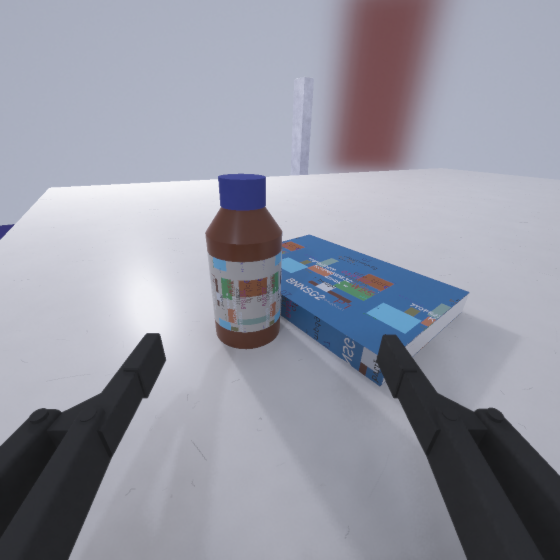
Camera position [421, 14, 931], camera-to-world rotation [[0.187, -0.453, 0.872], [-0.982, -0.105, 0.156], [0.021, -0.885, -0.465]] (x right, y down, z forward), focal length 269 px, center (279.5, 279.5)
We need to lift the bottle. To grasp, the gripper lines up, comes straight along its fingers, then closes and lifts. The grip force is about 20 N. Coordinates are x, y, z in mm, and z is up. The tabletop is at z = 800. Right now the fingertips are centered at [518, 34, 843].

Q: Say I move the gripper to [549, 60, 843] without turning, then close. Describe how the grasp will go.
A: The fingers miss it, and close on air.

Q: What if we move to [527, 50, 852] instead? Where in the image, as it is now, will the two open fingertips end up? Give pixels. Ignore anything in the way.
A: [141, 315] and [346, 317]

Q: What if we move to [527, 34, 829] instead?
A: [179, 355] and [371, 356]

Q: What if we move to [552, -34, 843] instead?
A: [314, 322] and [499, 323]

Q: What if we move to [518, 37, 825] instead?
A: [164, 374] and [365, 374]

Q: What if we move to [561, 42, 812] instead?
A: [197, 338] and [348, 338]

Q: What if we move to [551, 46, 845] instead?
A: [176, 302] and [350, 304]

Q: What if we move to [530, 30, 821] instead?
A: [190, 364] and [375, 365]
